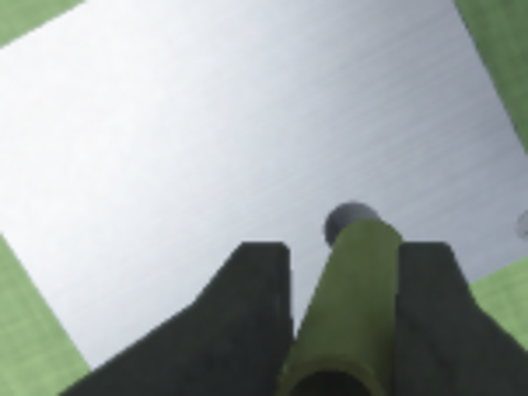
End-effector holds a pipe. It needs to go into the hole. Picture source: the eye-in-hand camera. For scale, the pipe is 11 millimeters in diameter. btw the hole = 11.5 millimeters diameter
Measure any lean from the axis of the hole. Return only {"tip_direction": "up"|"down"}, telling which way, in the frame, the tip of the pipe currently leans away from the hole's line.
{"tip_direction": "down"}
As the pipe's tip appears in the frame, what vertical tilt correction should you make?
Tip tilted up
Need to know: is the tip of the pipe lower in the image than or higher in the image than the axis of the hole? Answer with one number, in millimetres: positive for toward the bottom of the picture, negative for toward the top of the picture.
-13
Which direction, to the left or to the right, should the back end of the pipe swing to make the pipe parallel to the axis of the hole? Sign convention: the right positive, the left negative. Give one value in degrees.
1
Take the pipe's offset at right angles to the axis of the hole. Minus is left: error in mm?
5 mm
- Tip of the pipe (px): (369,255)
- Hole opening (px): (353,230)
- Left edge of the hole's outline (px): (323,230)
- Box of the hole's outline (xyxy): [323, 201, 383, 259]
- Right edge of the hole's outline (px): (383,230)
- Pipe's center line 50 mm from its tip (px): (347,344)
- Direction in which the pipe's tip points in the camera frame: [0.02, -0.27, 0.96]
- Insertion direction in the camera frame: [0.00, -0.37, 0.93]
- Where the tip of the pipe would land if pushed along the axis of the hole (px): (378,166)
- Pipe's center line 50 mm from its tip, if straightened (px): (356,392)
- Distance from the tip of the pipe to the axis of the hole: 14 mm
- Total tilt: 6 degrees
